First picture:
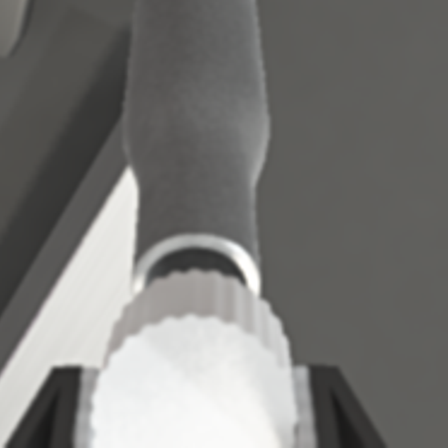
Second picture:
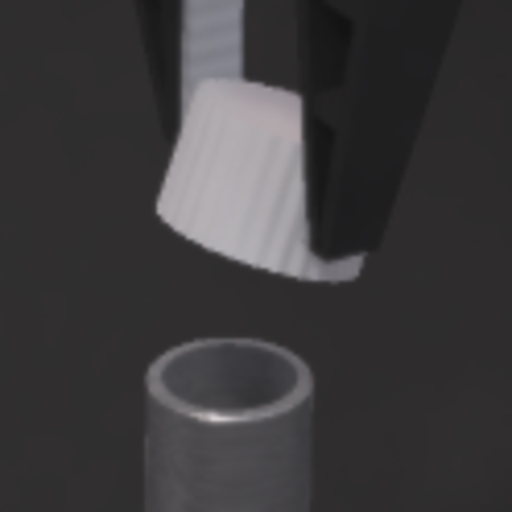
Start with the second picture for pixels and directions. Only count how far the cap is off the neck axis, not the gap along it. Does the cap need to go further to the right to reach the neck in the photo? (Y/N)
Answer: N
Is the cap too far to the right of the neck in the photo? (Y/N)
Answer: Y
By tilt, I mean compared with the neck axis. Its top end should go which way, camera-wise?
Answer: Toward the camera.
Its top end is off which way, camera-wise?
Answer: Away from the camera.
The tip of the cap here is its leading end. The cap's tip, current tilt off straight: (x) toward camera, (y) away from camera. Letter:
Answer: x
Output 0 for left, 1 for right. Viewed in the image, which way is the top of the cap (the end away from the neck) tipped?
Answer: 1
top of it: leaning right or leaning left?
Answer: right
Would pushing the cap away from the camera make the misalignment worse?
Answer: Yes
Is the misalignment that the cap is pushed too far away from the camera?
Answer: Yes
